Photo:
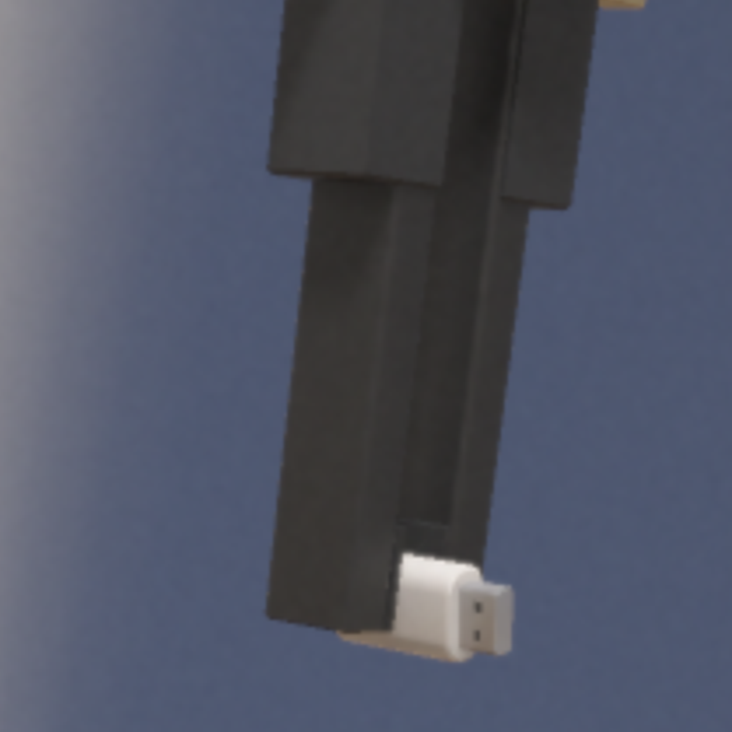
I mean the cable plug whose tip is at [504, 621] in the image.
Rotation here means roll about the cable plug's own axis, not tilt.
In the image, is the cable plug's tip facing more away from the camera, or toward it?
Toward
